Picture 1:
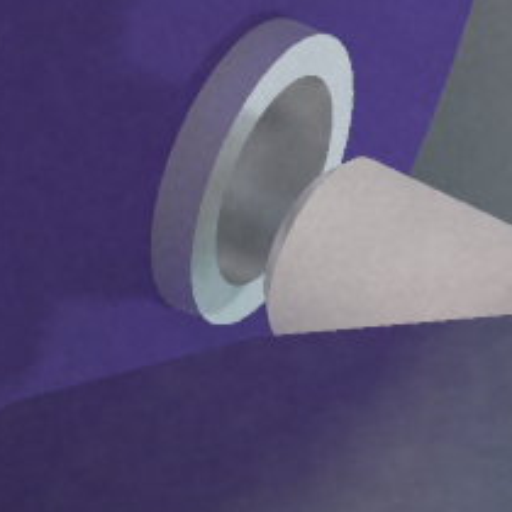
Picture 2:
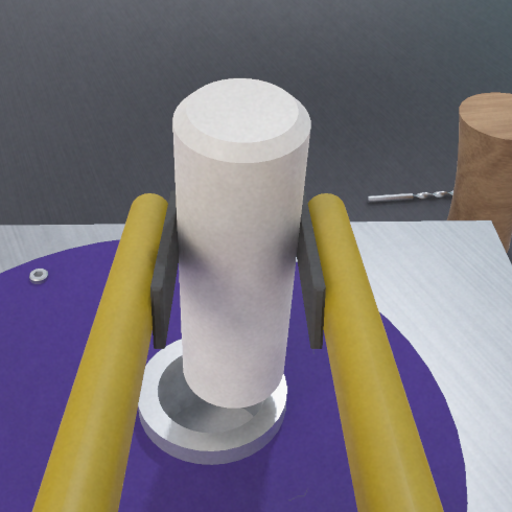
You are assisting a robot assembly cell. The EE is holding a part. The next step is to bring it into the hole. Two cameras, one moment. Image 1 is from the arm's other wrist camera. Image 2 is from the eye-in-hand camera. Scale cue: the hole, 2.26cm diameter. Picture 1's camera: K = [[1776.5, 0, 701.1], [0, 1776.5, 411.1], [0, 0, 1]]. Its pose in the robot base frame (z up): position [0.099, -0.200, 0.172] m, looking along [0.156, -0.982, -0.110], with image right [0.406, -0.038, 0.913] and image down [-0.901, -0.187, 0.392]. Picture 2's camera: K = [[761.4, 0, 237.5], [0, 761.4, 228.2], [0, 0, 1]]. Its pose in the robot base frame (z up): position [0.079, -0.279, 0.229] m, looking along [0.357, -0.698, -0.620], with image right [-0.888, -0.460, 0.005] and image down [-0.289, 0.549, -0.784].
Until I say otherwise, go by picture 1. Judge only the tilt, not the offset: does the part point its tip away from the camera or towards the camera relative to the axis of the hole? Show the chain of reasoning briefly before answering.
Tip at x=312, y=243
10 mm back along its center line: x=396, y=284
If it were straight, that would be at x=401, y=281
The difference has a component of 2.3 px towards the camera
At about 2.95 px/mm, that's 2.3 / 2.95 = 0.8 mm
Its rear end leans asin(0.8 / 10) = 5° that way, so its tip points away from the camera
So: away
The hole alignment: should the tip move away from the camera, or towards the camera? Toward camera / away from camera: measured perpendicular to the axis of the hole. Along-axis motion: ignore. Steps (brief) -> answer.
Picture 1: tip at x=312, y=243, hole at x=276, y=181
Picture 2: tip at x=233, y=370, hole at x=212, y=387
Let g be the gap along the axis, d the offset away from picture 1's camera, and s the offset downward in picture 1
s ≈ 4.2 mm
In picture 1 it looks 5.5 mm out along the axis: 0.93 g + 0.37 d = 5.5
In picture 2 it looks 3.2 mm out along the axis: 0.64 g + 0.72 d - 0.26 s = 3.2
Solving: g = 5.5 mm, d = 1.1 mm
So: towards
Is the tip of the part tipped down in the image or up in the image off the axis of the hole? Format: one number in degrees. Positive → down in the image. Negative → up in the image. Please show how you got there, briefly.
Tip at x=312, y=243
10 mm back along its center line: x=396, y=284
If it were straight, that would be at x=401, y=281
The difference has a component of 4.5 px down in the image
At about 10.03 px/mm, that's 4.5 / 10.03 = 0.4 mm
Its rear end leans asin(0.4 / 10) = 2° that way, so its tip points up in the image
So: -2
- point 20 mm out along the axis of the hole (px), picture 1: x=456, y=258
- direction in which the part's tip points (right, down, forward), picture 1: [-0.88, -0.43, 0.19]
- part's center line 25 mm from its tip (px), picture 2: x=236, y=288
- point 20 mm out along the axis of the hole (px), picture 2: x=210, y=319
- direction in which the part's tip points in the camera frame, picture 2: [-0.02, 0.73, 0.69]
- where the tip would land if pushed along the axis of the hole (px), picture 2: x=233, y=388
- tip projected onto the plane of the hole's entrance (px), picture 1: x=264, y=222
